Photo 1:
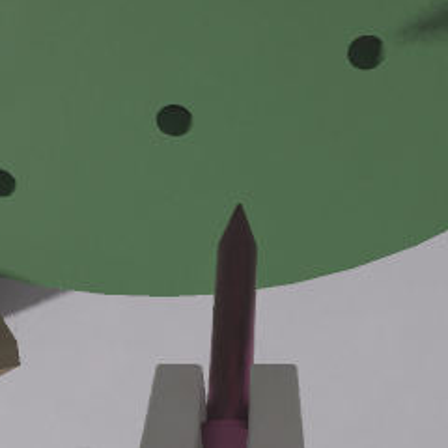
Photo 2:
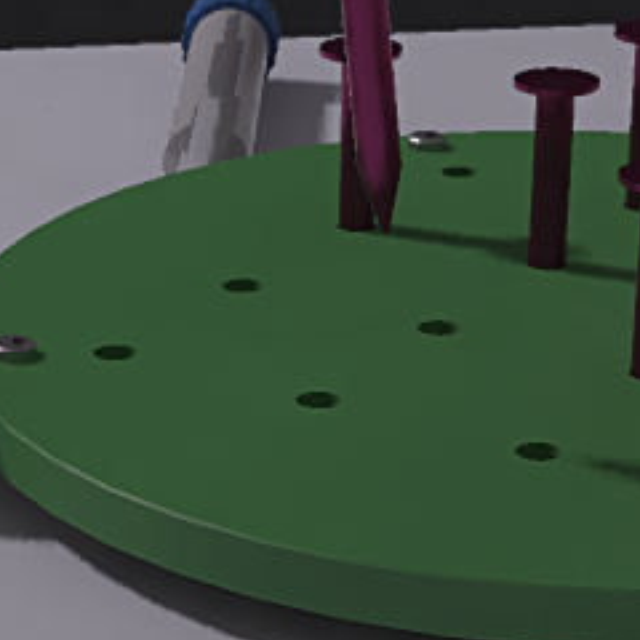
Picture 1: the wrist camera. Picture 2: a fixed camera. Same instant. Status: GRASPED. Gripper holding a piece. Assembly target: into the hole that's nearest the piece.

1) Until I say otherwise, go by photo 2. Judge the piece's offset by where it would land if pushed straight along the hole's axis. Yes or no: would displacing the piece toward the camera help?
No

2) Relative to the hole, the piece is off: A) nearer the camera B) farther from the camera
A

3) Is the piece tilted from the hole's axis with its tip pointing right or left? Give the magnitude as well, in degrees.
7° right

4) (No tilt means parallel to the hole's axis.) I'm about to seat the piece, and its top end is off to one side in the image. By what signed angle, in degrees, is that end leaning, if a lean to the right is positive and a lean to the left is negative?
-7°

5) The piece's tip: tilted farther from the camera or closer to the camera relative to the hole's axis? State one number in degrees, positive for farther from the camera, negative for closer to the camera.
+1

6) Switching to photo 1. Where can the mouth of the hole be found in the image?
[174, 120]

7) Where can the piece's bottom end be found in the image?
[239, 205]

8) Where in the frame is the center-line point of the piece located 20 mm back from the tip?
[234, 311]

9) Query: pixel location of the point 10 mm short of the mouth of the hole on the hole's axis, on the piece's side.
[172, 157]

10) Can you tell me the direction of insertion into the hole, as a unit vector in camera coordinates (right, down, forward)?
[-0.06, -0.73, 0.69]

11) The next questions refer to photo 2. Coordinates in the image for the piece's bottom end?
[385, 232]

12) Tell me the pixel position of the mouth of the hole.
[318, 400]

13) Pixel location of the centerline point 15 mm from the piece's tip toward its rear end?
[375, 118]

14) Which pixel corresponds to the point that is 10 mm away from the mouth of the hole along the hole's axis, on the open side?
[319, 328]

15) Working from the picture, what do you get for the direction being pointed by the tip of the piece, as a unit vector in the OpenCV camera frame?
[0.12, 0.87, 0.48]

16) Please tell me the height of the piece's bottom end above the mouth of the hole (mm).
25.5

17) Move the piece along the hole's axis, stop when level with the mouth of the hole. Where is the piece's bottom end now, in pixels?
[380, 419]

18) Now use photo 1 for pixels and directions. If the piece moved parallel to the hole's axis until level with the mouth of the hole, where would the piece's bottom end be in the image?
[237, 107]

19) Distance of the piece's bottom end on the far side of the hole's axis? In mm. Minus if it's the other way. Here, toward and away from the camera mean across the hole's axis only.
-3.0
